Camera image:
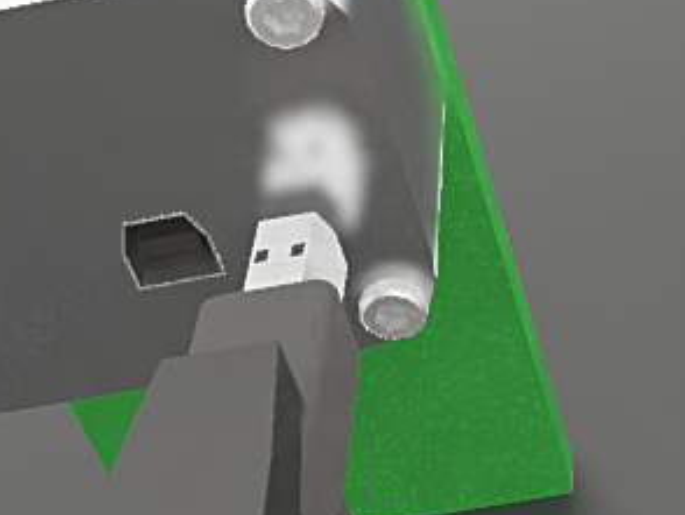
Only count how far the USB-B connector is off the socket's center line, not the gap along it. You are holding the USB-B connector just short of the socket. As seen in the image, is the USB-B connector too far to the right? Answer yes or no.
Yes
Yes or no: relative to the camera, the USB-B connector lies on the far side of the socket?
No
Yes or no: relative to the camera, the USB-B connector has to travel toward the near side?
No
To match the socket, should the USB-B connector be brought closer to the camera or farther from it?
Farther
